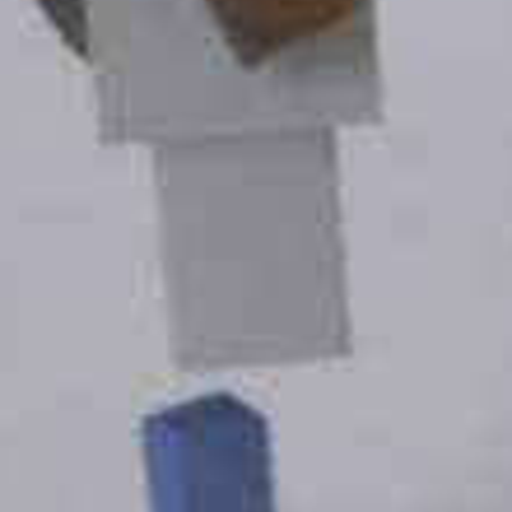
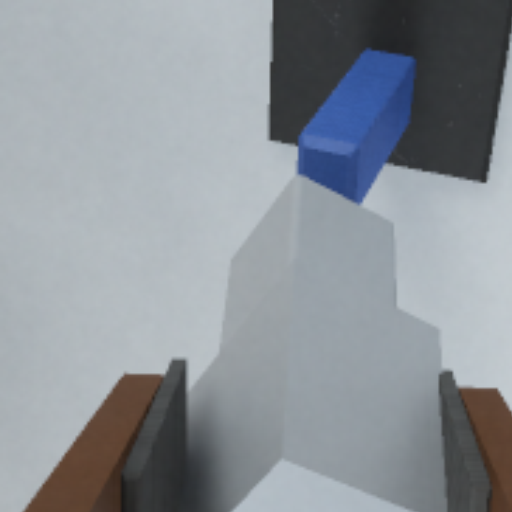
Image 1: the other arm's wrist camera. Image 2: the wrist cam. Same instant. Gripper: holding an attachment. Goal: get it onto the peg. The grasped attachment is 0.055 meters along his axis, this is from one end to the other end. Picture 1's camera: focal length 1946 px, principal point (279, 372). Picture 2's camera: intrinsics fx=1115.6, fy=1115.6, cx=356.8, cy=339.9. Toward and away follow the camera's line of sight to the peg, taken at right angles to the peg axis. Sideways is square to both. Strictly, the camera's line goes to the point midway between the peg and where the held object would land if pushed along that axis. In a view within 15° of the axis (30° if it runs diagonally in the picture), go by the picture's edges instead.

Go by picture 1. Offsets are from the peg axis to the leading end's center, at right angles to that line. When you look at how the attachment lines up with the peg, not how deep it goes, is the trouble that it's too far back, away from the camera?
Yes
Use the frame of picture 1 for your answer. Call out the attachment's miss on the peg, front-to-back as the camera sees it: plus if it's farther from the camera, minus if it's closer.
+3.6 mm
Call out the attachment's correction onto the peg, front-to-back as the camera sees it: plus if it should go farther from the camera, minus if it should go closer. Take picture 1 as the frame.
-3.6 mm
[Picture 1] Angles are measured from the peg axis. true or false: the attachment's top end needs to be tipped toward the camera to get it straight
true
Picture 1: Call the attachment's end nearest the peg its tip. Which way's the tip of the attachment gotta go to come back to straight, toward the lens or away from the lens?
Away
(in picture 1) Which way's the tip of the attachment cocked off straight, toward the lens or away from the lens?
Toward
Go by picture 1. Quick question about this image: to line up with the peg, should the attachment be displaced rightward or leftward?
It should be displaced leftward.
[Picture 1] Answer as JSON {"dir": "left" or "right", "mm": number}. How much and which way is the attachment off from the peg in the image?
{"dir": "right", "mm": 7.2}
